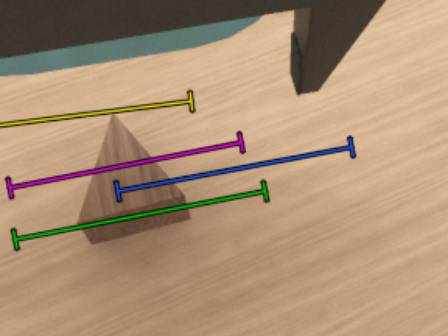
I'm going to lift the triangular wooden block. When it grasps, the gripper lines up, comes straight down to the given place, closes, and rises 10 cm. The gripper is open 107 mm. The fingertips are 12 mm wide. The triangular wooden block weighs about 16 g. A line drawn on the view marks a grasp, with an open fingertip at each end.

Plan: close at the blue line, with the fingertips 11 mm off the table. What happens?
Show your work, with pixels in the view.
Open fingertips: (117, 191) and (351, 147)
Way in: a finger hits the triangular wooden block at (110, 189).
Answer: A finger hits the triangular wooden block on the way in.
